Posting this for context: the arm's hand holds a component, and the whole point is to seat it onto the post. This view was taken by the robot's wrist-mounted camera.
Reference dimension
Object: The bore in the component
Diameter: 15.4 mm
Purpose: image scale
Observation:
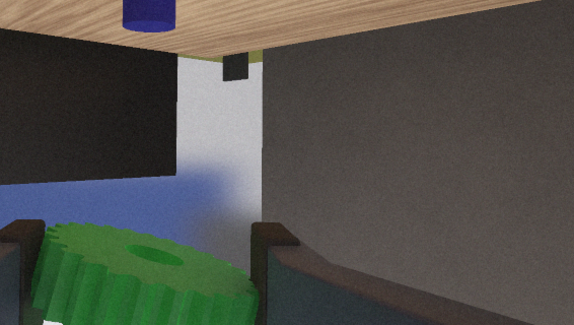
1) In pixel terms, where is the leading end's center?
(154, 254)
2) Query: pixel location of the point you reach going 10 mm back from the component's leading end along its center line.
(143, 294)
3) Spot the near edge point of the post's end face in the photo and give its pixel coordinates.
(148, 20)
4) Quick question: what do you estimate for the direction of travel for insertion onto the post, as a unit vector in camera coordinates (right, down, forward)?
[0.01, -1.00, 0.04]
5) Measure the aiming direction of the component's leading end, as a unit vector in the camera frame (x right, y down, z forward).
[0.26, -0.96, 0.09]
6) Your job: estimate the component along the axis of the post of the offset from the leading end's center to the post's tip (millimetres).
57.7
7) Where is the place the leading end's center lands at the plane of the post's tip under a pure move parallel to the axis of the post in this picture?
(158, 24)
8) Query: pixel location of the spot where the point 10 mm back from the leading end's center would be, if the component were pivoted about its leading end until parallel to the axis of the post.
(153, 295)
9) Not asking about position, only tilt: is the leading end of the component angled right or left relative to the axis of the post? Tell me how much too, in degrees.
14 deg right
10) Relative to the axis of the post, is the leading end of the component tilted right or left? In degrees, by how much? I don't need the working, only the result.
14 deg right
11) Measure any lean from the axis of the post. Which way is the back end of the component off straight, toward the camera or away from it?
Toward the camera, by 2°.
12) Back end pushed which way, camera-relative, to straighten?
Away from the camera.
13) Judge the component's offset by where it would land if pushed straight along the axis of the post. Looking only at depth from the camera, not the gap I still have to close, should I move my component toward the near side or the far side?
Toward the far side.
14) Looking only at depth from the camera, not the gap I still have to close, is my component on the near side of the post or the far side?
It's on the near side.
